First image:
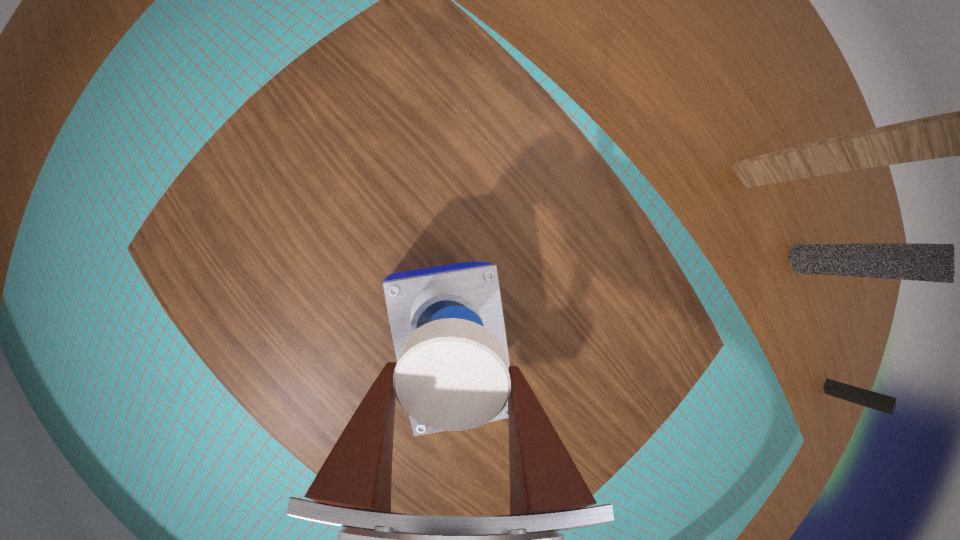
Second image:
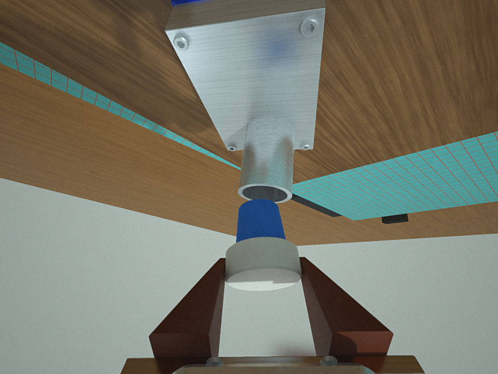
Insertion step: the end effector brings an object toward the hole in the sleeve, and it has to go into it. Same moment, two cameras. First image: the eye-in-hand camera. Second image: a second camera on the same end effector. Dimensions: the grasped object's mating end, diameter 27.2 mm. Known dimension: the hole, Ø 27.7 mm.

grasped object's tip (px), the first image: (455,331)
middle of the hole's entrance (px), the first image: (447,330)
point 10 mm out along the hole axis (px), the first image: (449,335)
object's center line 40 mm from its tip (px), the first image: (451,388)
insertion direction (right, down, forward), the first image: [-0.19, -0.04, 0.98]
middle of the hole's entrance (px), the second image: (264,194)
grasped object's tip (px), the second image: (258,210)
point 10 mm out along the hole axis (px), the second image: (263,210)
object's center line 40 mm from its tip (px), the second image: (263,279)
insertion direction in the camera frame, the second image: [0.11, -0.92, 0.38]
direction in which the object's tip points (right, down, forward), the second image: [-0.04, -0.79, 0.61]
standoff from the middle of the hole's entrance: 9.8 mm
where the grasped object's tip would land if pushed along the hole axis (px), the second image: (260,195)
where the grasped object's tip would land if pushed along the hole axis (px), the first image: (453,327)

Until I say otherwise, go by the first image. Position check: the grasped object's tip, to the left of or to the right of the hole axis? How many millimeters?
right, 2.8 mm

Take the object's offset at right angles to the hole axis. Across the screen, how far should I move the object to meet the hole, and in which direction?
2.8 mm to the left

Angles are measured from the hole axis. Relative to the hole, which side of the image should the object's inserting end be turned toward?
Left

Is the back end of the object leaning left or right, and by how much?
Left, 9°

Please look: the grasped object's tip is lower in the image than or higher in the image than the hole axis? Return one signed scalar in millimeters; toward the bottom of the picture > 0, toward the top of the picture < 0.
-1.5

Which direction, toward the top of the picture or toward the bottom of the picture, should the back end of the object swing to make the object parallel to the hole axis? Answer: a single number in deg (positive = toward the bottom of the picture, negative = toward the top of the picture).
-15

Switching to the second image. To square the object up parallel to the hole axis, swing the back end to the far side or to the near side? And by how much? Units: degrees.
far side, 15 degrees
